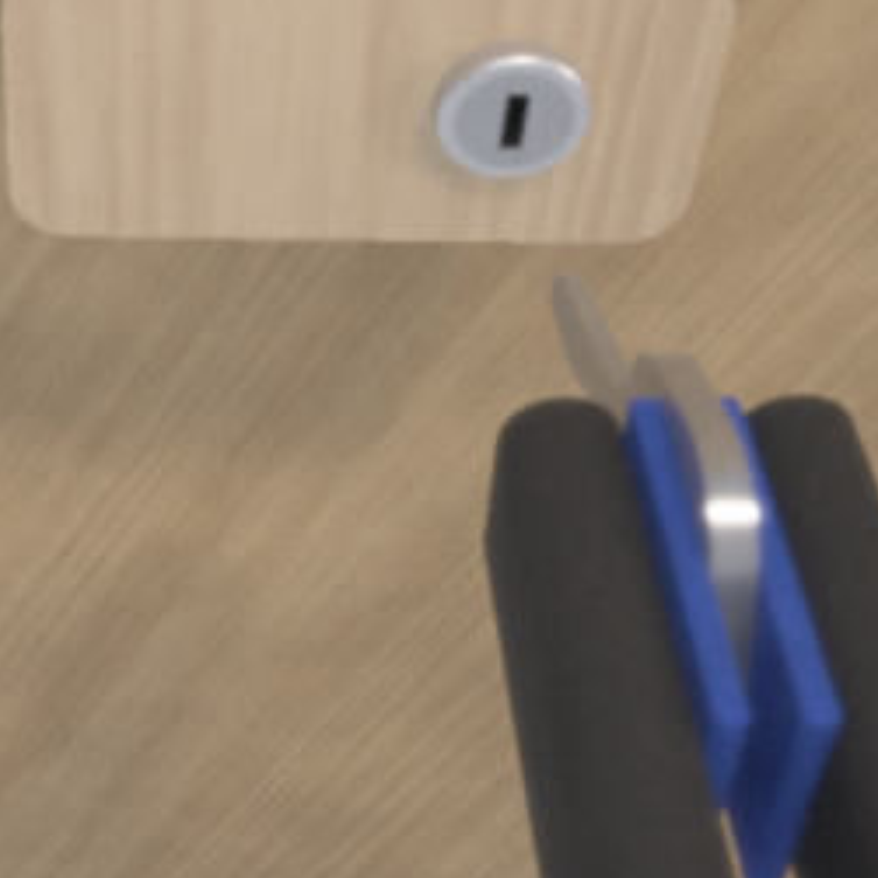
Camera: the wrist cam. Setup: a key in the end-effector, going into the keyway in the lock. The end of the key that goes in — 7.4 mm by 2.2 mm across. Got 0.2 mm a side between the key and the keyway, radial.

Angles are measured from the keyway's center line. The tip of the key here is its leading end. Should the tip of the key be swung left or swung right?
It should be swung right.
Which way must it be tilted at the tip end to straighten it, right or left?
right
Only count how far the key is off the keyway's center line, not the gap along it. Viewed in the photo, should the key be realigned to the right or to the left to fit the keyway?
Left
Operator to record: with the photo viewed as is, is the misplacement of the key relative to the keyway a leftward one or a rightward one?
Rightward
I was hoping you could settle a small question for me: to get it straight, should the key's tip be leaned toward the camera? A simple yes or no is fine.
Yes
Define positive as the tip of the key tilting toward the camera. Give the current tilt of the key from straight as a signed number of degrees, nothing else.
-19
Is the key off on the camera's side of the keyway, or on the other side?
the camera's side
